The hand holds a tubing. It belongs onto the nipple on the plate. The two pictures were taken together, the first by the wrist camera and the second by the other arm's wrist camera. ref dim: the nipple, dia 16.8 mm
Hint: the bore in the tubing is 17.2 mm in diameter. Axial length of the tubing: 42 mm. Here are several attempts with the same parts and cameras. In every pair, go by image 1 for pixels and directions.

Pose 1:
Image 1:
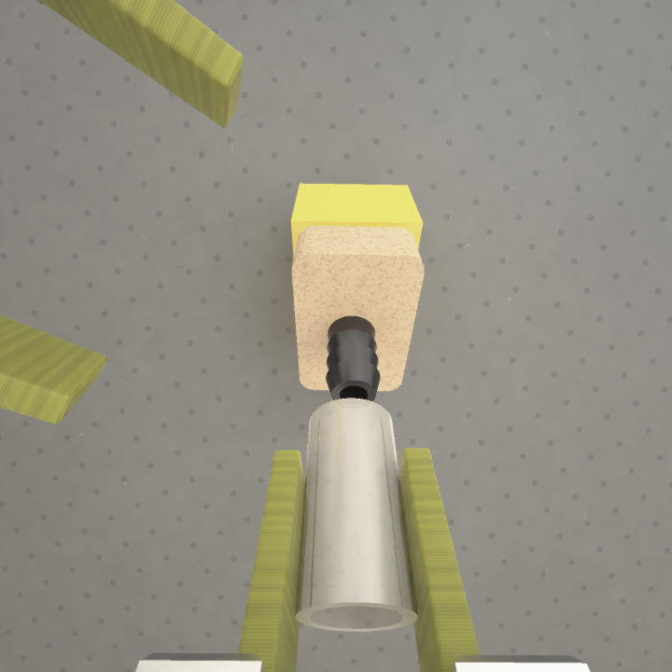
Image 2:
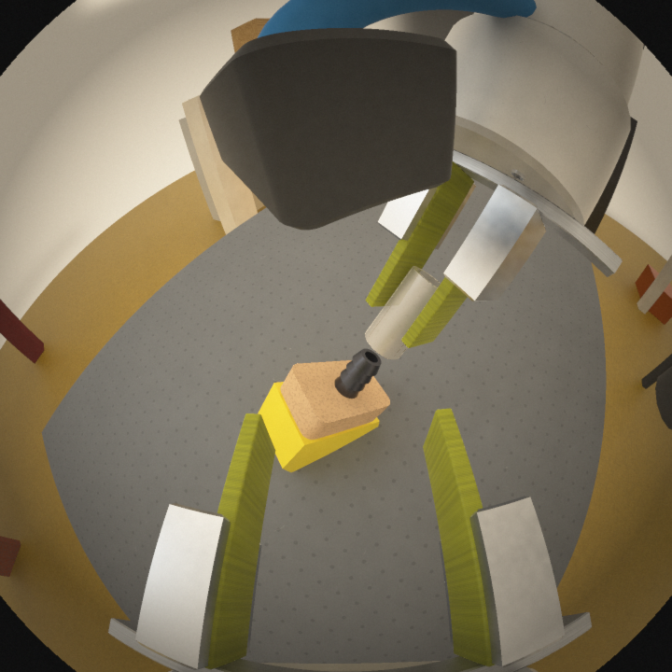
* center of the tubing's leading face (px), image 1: [350, 423]
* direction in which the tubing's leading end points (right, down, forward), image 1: [0.01, -0.66, 0.75]

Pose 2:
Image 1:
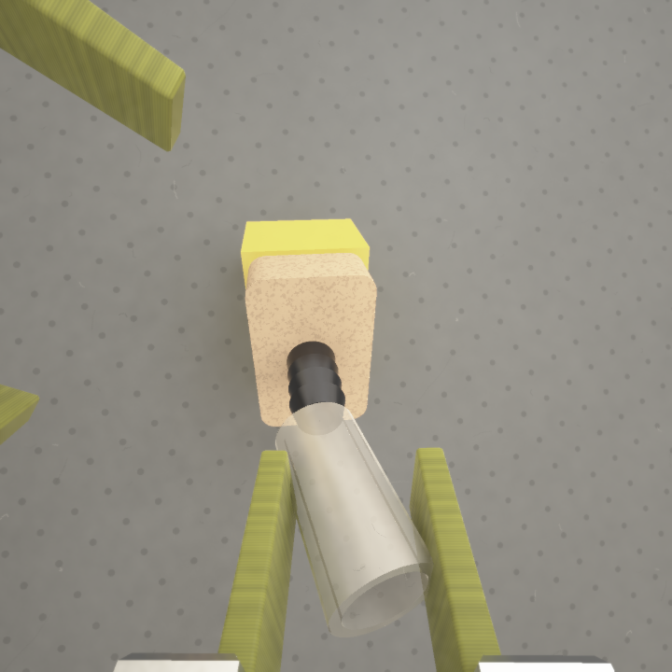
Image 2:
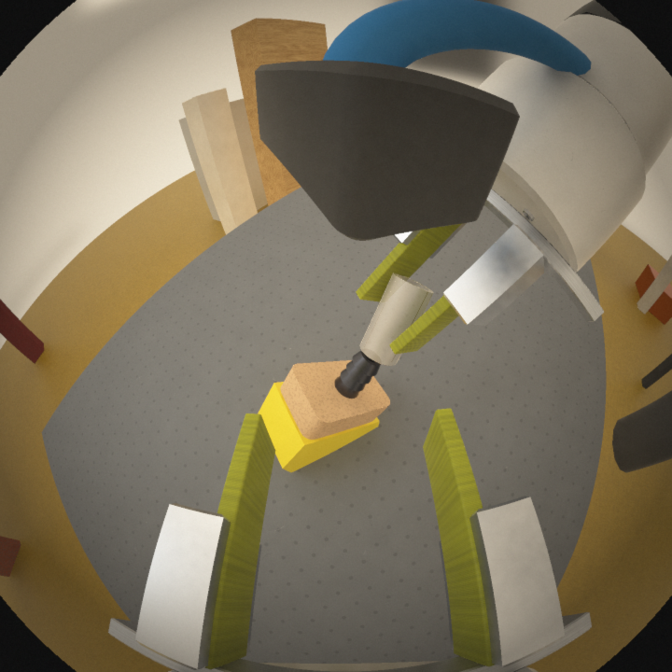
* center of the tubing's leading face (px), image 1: [315, 433]
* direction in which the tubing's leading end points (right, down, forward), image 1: [-0.34, -0.50, 0.80]

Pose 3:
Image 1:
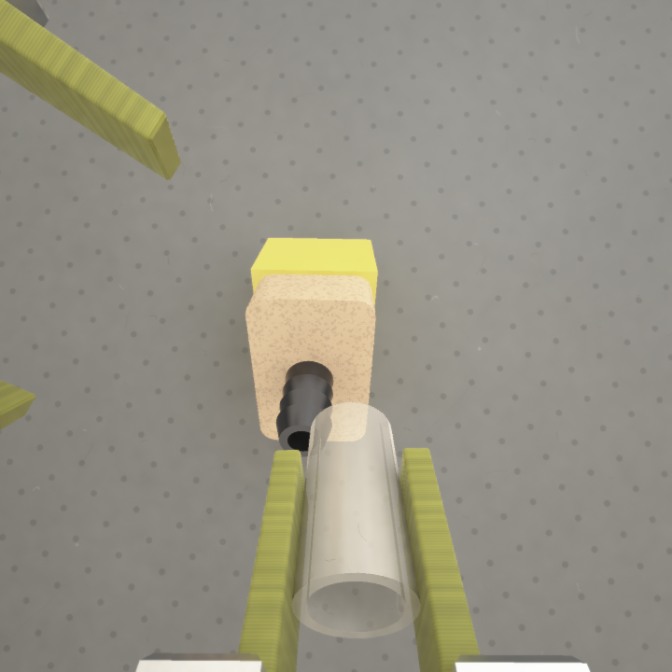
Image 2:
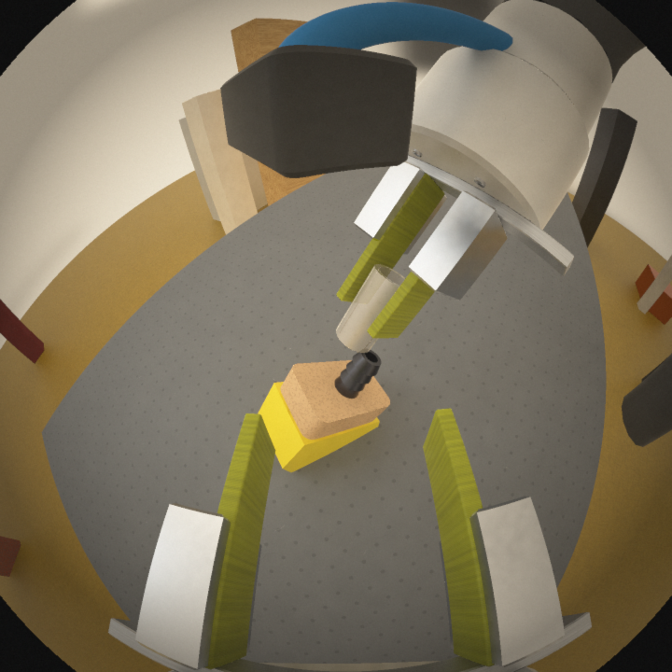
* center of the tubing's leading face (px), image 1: [350, 433]
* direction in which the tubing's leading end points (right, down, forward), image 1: [0.02, -0.49, 0.87]

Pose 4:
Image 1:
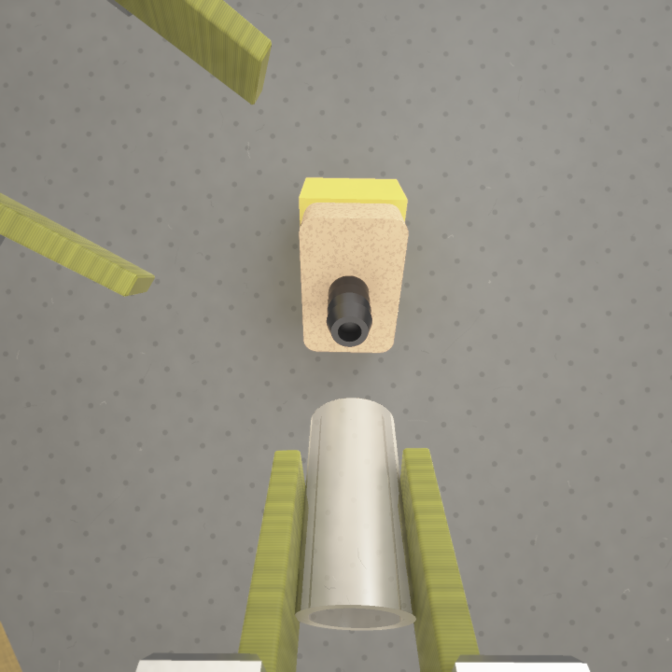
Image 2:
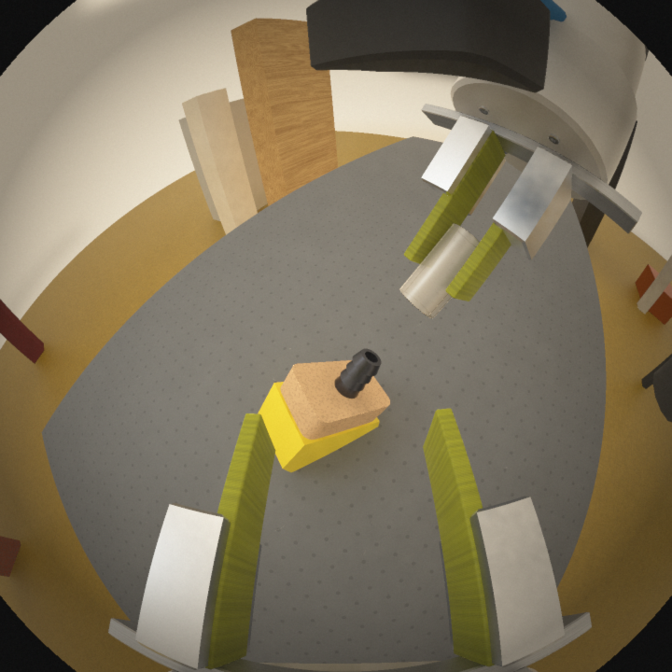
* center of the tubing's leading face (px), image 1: [352, 422]
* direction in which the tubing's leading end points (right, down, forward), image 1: [0.03, -0.68, 0.73]

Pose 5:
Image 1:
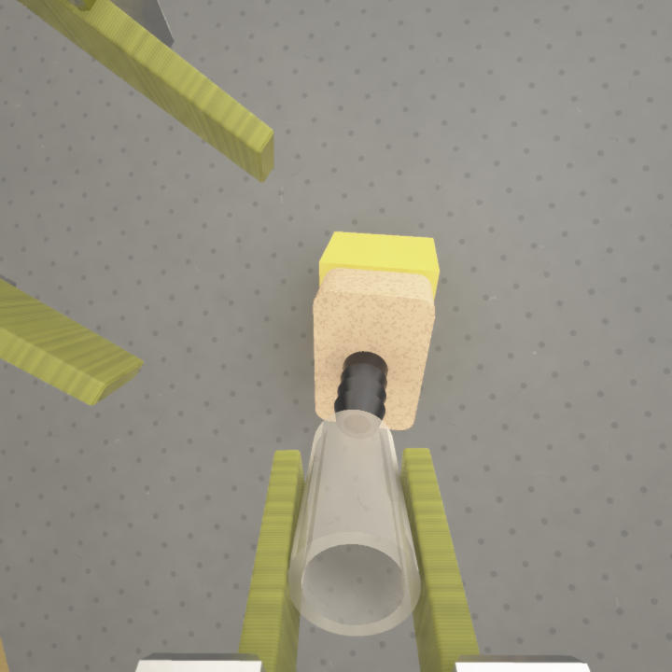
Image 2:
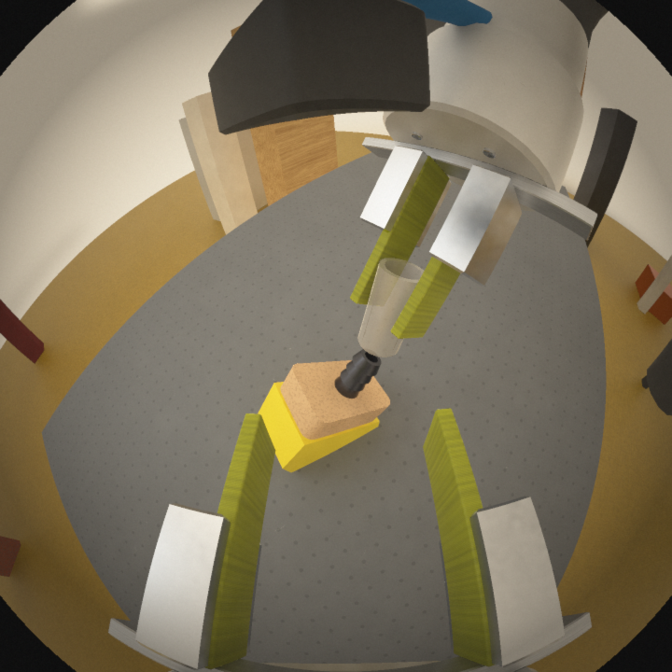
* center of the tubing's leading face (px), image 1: [353, 445]
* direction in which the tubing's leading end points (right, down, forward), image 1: [0.05, -0.27, 0.96]

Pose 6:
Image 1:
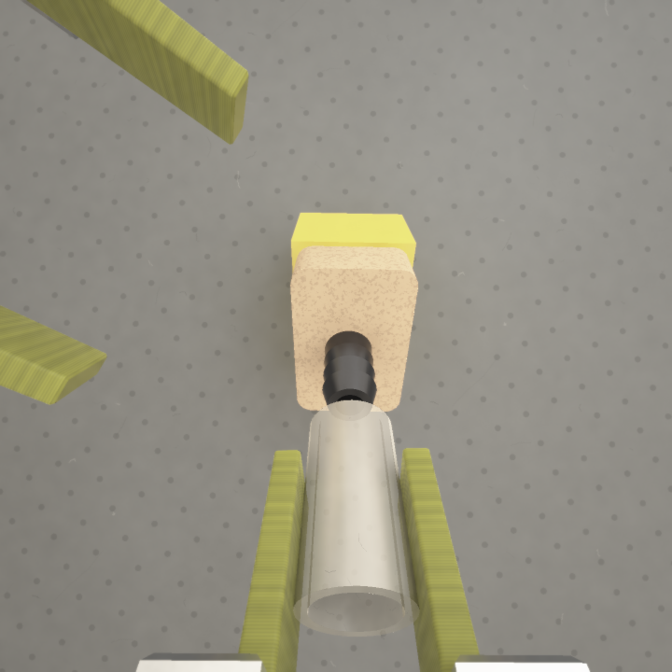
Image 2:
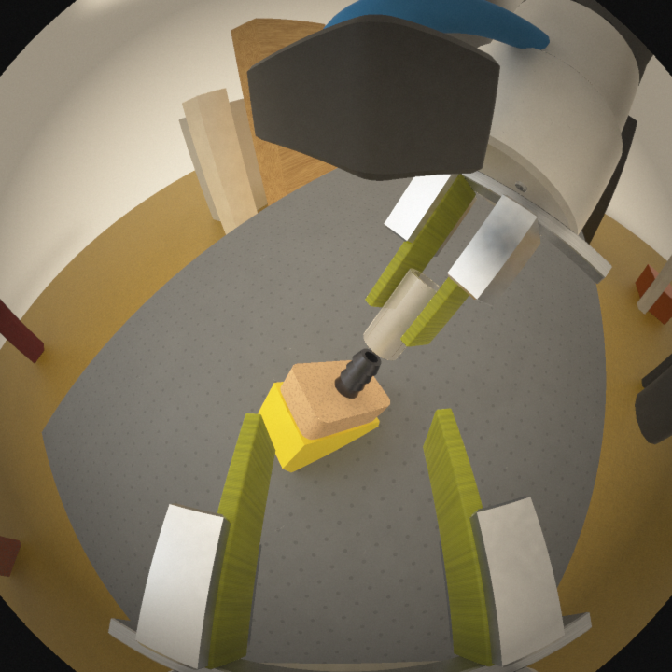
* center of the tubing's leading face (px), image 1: [350, 429]
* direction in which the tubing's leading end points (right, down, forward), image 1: [0.02, -0.56, 0.83]
